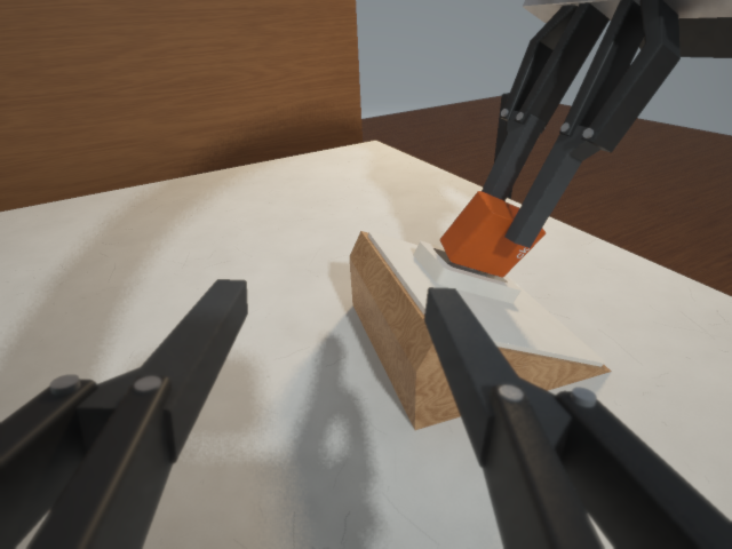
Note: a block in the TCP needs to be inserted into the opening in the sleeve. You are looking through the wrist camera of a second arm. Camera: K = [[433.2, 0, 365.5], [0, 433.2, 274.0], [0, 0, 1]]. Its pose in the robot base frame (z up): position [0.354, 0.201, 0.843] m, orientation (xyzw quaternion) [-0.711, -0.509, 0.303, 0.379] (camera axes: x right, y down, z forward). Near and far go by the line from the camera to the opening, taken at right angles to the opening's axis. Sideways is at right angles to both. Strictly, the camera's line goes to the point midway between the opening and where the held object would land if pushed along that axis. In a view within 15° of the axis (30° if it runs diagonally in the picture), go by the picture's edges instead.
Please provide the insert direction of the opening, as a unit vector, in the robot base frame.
[0.00, -0.46, -0.89]

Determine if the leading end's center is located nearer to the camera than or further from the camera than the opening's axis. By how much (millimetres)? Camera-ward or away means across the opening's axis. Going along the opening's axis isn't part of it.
Unclear from this view: probably between 7.0 mm nearer and 6.0 mm further. A closer look or another angle would help.

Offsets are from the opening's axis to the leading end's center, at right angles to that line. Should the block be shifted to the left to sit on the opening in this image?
No

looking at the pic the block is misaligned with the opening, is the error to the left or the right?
to the left

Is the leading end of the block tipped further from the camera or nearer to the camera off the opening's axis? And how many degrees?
11° further

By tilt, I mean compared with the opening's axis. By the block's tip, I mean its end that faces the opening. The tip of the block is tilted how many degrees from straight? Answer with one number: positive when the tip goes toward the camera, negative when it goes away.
-11°

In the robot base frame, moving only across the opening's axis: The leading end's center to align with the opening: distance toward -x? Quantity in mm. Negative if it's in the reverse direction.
-0.1

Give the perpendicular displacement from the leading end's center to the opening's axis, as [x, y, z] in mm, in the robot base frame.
[0.1, 1.6, -0.8]

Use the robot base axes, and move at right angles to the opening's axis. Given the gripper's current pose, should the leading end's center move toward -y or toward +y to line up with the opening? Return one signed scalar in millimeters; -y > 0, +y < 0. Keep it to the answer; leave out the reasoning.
-1.6

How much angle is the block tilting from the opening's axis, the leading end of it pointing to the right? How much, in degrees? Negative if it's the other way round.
-11

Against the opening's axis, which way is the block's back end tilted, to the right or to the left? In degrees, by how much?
11° right
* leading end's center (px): [472, 258]
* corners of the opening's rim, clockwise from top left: [430, 246], [488, 264], [510, 284], [449, 266]
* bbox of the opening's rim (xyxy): [430, 246, 510, 284]
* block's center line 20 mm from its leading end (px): [492, 235]
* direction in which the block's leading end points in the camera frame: [-0.48, 0.68, 0.55]
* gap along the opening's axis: 4.6 mm
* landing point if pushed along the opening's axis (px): [468, 264]
